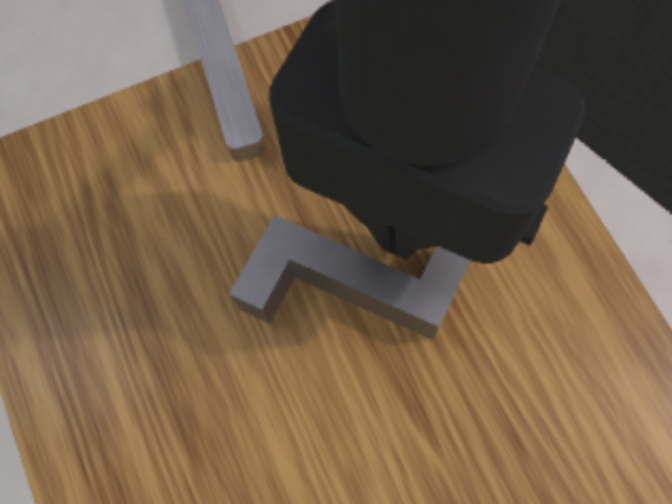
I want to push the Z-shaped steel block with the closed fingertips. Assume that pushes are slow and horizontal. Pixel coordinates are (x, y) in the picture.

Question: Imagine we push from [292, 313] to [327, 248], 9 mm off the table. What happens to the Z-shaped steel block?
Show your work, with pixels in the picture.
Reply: In the picture, it goes mostly up.
The center of mass is at [354, 278].
The push's line passes left of the center of mass.
Pushing up, left of the center of mass, turns it clockwise.
Answer: It slides, and turns clockwise by about 25° (seen from above).
